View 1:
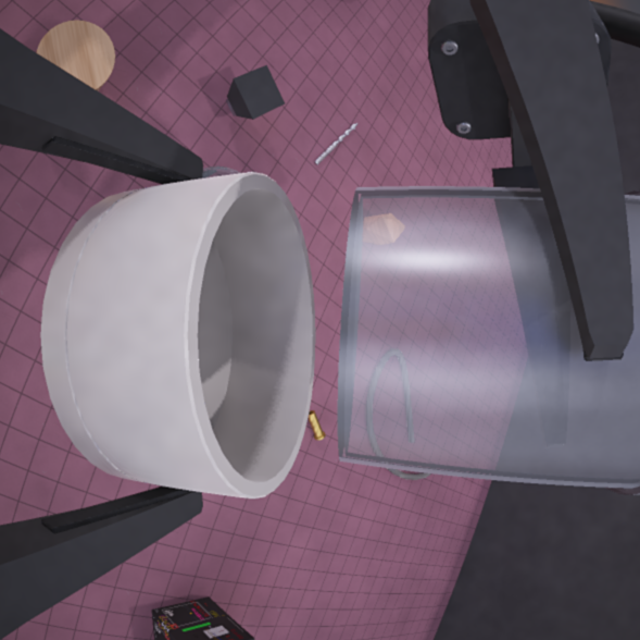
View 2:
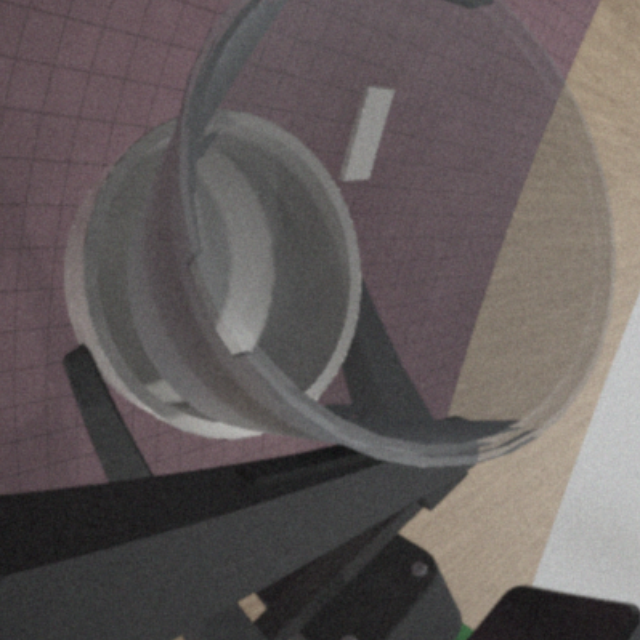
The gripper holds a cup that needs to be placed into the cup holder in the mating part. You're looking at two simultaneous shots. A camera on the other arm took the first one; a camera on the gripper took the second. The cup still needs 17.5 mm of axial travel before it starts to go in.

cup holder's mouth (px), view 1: [271, 335]
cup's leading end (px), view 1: [349, 324]
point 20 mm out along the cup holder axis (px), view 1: [363, 335]
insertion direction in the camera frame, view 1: [-0.99, 0.00, 0.13]
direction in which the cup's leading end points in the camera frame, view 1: [-1.00, -0.06, -0.04]
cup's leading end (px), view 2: [258, 284]
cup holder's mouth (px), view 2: [232, 272]
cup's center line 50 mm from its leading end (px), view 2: [391, 208]
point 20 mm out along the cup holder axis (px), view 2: [268, 268]
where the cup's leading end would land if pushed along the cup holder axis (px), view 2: [228, 286]
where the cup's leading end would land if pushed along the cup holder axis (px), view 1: [267, 324]
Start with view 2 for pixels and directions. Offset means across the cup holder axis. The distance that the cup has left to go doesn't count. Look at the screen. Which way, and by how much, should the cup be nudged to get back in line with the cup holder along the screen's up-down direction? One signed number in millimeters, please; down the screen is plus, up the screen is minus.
-2.7 mm
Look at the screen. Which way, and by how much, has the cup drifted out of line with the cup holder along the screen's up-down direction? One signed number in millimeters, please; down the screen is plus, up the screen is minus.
+2.7 mm
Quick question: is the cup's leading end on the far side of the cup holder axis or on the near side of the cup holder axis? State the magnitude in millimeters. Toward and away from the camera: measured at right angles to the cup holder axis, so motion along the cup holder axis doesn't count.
near side, 1.3 mm
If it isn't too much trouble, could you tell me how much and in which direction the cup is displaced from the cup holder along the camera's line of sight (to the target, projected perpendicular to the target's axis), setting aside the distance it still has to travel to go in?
1.3 mm toward the camera
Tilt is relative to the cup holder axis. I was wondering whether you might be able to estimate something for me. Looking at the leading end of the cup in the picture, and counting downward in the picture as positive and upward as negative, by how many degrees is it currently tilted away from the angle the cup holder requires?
+10°
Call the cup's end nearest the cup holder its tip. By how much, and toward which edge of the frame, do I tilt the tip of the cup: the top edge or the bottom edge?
10° toward the top edge
